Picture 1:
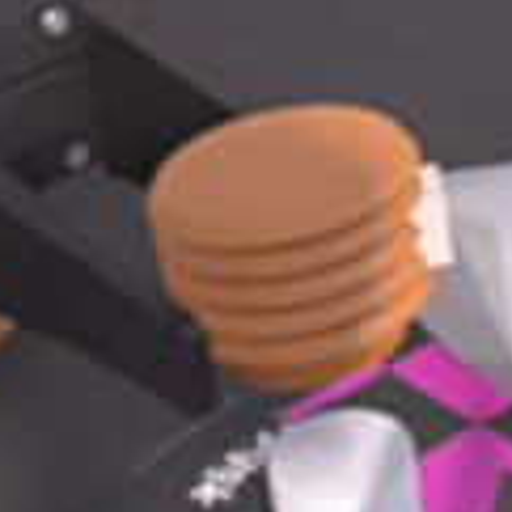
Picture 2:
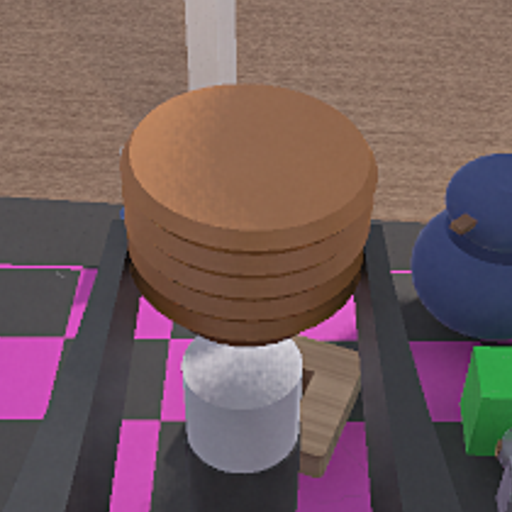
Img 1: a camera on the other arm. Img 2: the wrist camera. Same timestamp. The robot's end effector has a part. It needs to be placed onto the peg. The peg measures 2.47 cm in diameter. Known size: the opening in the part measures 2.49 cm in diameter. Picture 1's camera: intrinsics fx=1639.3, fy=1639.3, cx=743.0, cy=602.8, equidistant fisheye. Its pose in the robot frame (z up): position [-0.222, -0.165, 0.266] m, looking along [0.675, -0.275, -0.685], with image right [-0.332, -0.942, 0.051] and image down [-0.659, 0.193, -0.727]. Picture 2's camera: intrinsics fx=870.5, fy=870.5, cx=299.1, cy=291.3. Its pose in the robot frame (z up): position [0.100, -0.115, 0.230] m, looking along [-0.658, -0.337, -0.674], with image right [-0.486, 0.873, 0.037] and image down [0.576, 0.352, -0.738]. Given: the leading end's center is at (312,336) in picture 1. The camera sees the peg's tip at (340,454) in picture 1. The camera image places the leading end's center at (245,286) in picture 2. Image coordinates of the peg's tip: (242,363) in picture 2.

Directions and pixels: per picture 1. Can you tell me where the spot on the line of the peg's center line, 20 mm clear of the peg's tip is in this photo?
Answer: (327,356)

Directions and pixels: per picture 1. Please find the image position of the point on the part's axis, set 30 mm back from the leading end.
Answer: (280,169)

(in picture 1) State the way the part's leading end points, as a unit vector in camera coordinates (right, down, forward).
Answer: [0.02, 0.74, 0.68]

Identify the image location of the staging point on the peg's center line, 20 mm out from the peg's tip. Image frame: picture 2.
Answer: (241,291)

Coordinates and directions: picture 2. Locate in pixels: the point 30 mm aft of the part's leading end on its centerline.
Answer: (250,156)

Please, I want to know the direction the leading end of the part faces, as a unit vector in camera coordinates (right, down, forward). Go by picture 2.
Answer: [-0.07, 0.69, 0.72]

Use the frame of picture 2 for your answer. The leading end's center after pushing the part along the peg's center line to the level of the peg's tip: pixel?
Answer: (245,371)

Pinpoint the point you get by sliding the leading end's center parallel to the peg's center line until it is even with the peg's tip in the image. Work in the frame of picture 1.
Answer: (328,451)

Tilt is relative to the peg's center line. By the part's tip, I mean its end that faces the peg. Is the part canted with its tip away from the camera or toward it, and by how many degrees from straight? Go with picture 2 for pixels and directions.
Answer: Tip away from the camera, 3.7°

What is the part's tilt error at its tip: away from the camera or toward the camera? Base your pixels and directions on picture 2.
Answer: The tip is off by 3.7° away from the camera.

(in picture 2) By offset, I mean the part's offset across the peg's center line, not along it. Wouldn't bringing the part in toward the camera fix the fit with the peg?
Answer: No

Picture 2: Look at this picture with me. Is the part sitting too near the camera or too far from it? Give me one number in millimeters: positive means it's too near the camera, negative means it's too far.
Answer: +2.2 mm
